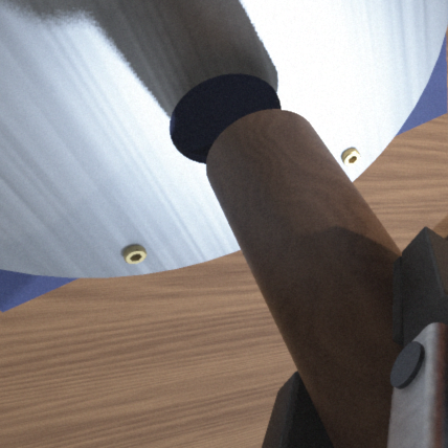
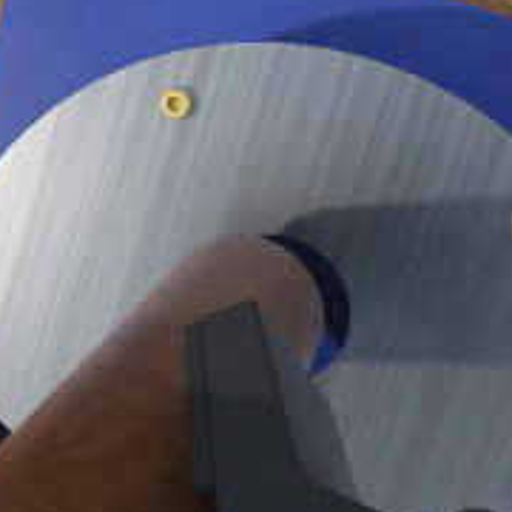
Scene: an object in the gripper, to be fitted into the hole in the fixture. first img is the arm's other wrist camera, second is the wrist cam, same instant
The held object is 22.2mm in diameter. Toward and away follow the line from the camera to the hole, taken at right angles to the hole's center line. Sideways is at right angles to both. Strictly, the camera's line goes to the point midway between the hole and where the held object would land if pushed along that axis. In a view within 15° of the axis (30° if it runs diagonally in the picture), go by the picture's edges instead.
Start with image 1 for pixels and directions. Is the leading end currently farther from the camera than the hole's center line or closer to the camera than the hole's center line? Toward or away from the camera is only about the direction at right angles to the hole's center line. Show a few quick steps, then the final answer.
Image 1: leading end at (264, 158), hole at (227, 121)
Image 2: leading end at (244, 312), hole at (273, 309)
Let g be the gap along the axis, d the offset away from image 1's camera, and s the offset to the right in image 1
s ≈ 2.9 mm
In image 1 it looks 9.0 mm out along the axis: 0.66 g + 0.75 d - 0.01 s = 9.0
In image 2 it looks 2.4 mm out along the axis: 0.32 g - 0.92 d + 0.25 s = 2.4
Solving: g = 11.3 mm, d = 2.1 mm
So: farther
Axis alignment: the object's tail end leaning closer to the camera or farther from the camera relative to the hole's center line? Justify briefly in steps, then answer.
Leading end at (264, 158)
30 mm back along its center line: (329, 269)
If it were straight, that would be at (328, 276)
The difference has a component of 4.6 px closer to the camera
At about 3.28 px/mm, that's 4.6 / 3.28 = 1.4 mm
Its tail end leans asin(1.4 / 30) = 3° that way, so its leading end points farther from the camera
So: closer
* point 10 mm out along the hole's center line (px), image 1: (244, 153)
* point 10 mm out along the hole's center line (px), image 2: (262, 329)
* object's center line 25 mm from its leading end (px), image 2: (198, 379)
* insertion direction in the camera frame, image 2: [0.29, -0.04, 0.96]
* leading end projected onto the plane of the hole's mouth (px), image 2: (258, 290)
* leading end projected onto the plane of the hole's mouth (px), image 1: (244, 122)
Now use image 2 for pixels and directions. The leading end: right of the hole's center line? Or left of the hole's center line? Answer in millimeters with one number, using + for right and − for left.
-3.4
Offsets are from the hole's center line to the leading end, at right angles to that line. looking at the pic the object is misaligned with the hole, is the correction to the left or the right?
to the right
